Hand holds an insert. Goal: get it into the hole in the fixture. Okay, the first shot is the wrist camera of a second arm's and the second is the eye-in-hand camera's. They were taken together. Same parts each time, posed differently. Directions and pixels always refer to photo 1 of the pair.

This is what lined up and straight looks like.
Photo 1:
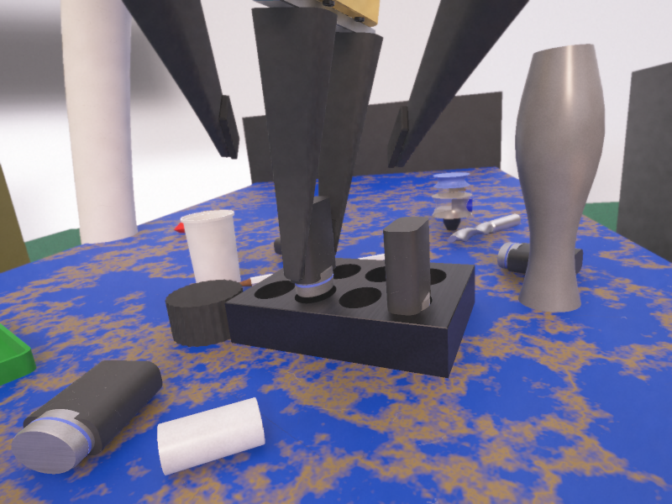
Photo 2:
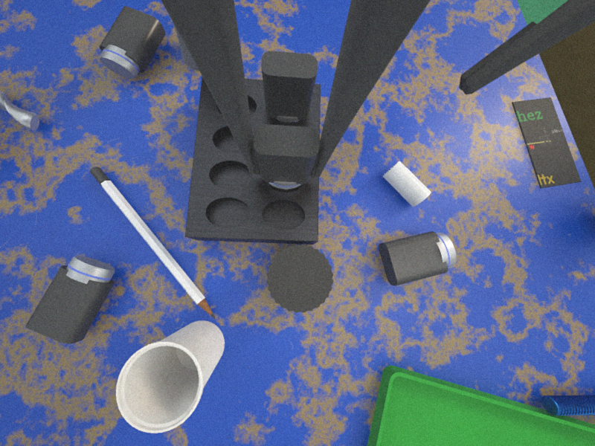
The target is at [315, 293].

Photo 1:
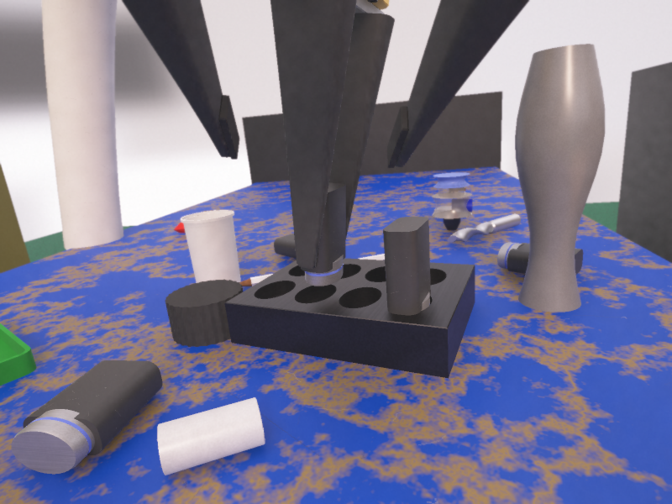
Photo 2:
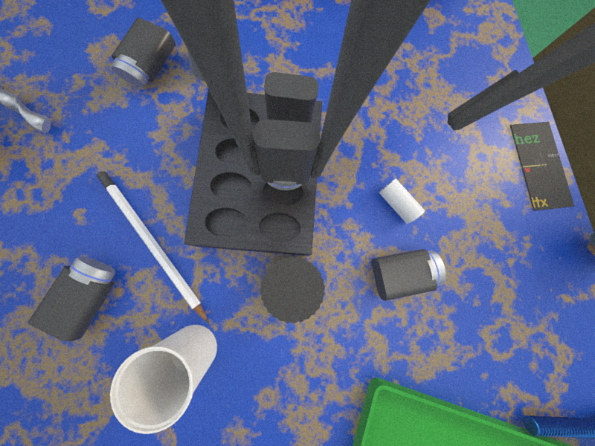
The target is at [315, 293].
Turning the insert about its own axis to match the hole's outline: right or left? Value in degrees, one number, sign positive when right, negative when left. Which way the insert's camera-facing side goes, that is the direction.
-2.8
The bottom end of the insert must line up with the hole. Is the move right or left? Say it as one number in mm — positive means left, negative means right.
5.5
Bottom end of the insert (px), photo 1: [324, 277]

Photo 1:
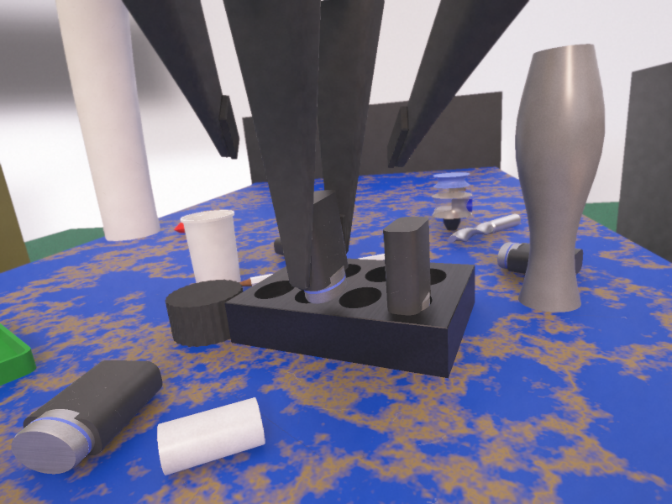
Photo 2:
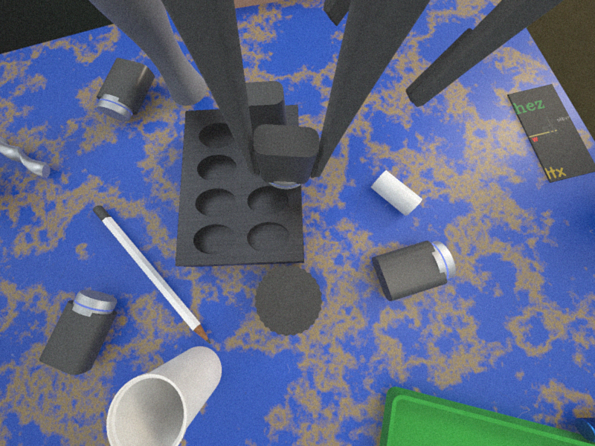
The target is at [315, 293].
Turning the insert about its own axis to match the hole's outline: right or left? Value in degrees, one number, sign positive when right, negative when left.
3.7
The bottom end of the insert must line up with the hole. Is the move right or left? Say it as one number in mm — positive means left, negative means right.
6.0
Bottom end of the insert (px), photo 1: [326, 291]

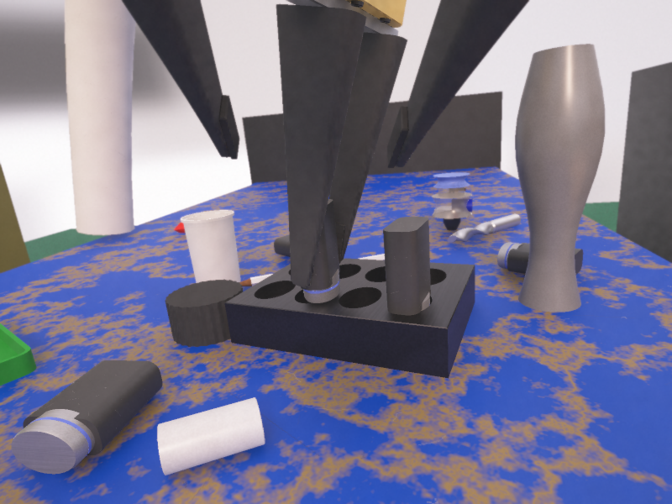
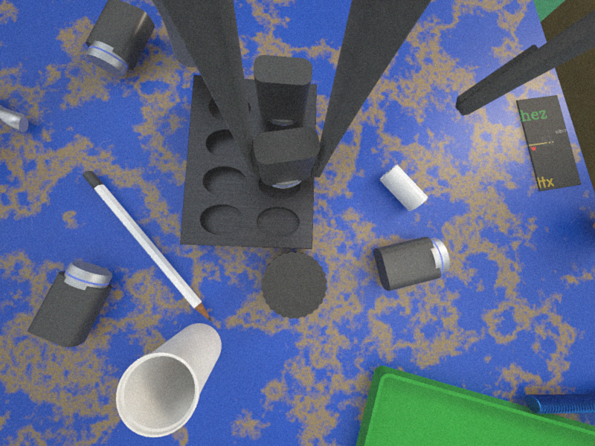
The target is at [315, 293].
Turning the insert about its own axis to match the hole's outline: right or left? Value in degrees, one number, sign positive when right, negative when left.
-12.0
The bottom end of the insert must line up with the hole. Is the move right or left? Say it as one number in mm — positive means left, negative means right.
3.7
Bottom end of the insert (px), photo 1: [322, 293]

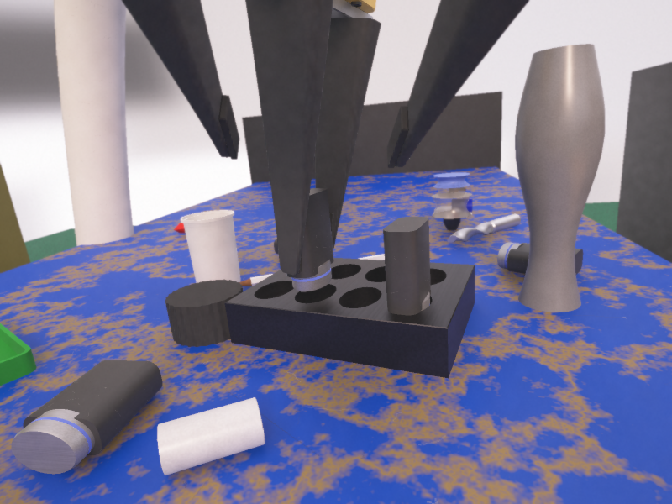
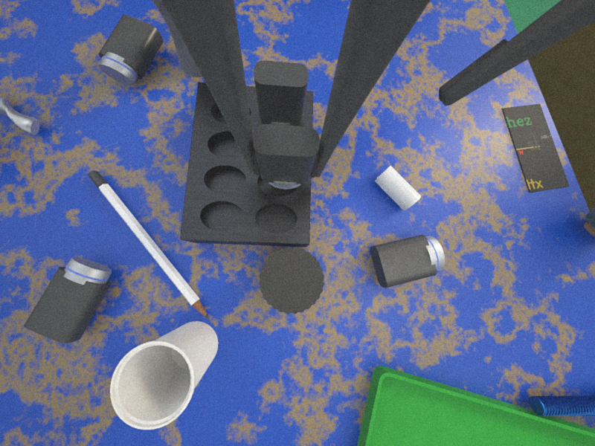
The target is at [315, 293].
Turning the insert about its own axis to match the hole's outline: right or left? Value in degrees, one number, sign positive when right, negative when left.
-0.2
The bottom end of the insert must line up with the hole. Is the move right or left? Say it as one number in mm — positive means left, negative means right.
-1.1
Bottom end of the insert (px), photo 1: [312, 282]
